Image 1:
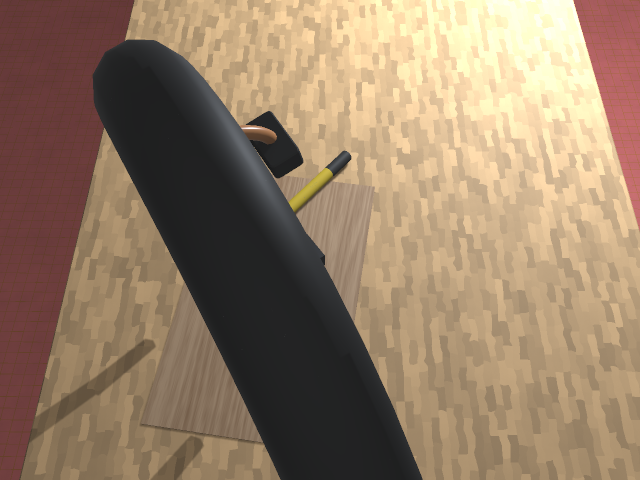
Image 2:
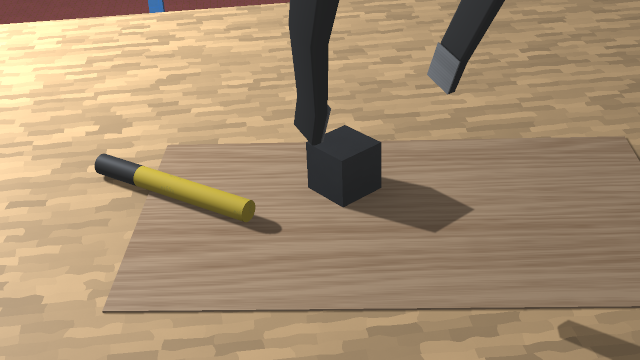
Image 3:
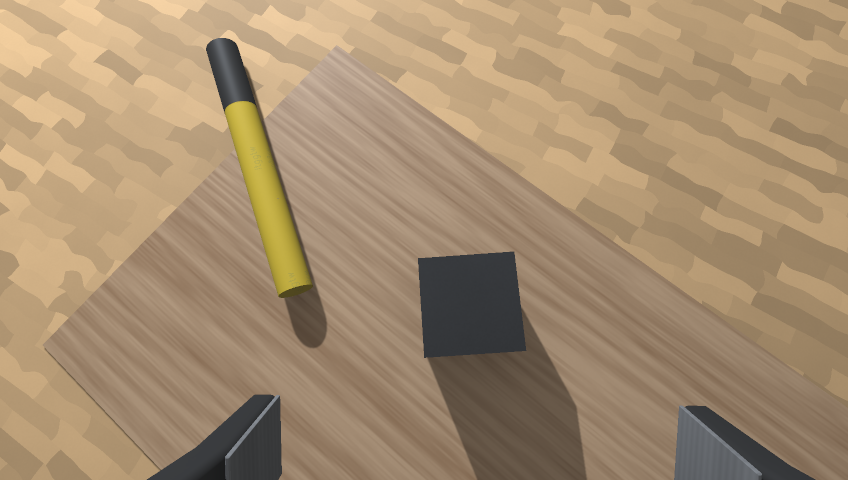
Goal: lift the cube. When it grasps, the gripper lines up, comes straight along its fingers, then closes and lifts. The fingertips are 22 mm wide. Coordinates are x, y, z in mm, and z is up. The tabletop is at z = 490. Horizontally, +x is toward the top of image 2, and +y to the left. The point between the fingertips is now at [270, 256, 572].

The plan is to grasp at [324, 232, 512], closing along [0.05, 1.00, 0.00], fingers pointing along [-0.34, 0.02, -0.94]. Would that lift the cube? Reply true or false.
false
